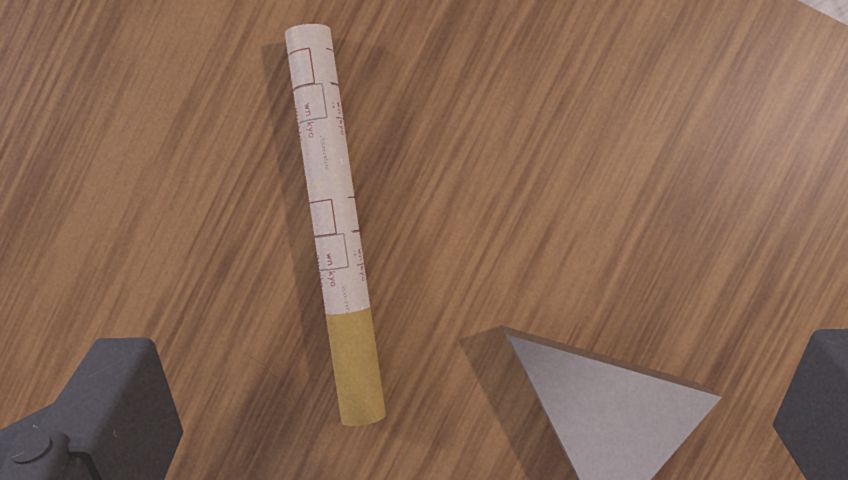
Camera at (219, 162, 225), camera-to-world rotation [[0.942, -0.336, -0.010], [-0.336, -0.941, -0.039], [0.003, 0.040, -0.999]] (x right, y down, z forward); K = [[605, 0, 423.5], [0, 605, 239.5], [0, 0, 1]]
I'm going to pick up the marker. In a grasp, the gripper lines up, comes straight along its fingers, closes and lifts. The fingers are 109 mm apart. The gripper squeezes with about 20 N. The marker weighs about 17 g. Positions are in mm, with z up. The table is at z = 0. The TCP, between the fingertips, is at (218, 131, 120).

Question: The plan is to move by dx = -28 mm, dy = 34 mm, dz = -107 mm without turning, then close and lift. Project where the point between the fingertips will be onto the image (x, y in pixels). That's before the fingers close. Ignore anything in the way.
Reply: (344, 233)

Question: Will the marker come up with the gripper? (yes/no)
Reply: yes

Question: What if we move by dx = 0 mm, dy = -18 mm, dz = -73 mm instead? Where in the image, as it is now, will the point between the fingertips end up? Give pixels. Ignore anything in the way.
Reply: (477, 373)

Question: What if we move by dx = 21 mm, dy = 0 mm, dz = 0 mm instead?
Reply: (595, 343)

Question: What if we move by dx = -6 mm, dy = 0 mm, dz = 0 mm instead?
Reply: (447, 395)

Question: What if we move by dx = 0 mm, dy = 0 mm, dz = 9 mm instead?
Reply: (486, 400)
